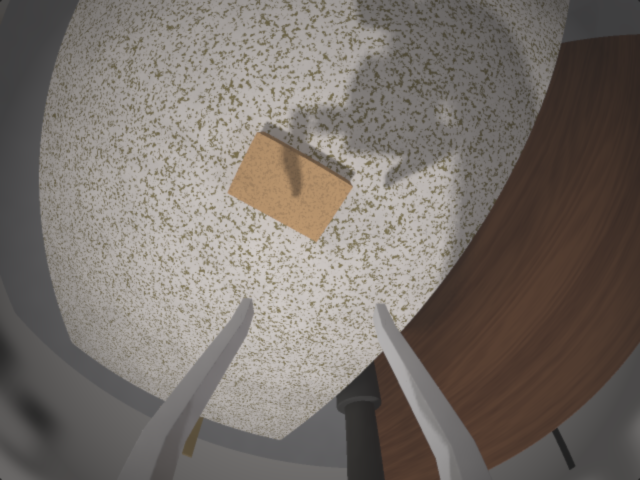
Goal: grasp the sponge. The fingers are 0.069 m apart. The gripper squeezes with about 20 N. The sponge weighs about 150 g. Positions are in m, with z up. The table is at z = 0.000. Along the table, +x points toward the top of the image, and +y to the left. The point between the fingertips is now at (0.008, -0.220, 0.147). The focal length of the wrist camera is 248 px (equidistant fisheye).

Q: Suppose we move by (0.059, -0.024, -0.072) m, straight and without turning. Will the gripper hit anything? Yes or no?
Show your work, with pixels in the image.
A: Path of the gripper's tip: (313, 309) to (348, 178)
Height above the table: 0.147 m to 0.075 m
Nothing is in the way.
Answer: No
